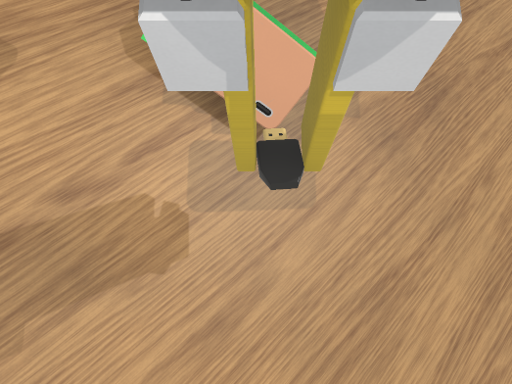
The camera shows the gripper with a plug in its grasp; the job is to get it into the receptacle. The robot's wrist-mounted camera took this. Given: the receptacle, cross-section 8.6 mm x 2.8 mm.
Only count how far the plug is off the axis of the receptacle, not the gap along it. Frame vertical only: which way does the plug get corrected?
Toward the bottom

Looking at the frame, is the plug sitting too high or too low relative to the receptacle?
Too high

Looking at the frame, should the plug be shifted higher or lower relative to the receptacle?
Lower

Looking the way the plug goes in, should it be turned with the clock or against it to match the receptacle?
With it

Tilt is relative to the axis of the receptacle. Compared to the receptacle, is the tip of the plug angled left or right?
Left.

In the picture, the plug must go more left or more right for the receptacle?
More left

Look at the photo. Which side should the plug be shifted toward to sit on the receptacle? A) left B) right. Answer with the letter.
A

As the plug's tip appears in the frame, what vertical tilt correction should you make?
Tip tilted down
